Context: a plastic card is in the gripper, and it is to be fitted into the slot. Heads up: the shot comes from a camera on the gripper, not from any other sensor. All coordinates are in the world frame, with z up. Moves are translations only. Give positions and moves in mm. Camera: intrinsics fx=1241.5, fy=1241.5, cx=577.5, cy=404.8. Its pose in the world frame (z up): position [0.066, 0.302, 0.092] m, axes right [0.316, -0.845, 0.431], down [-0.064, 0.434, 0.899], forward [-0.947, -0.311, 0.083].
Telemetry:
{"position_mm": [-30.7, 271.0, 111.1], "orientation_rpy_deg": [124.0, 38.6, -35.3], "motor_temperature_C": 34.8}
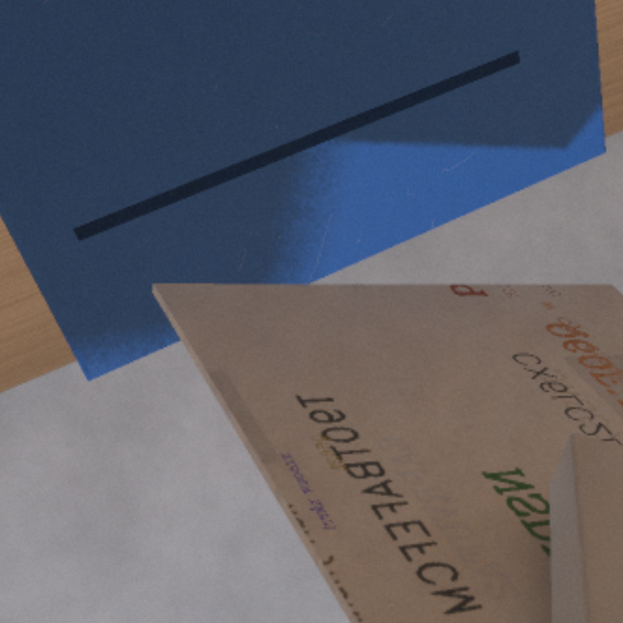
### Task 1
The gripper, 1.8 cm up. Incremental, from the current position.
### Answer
[0.0, 0.0, 18.0]
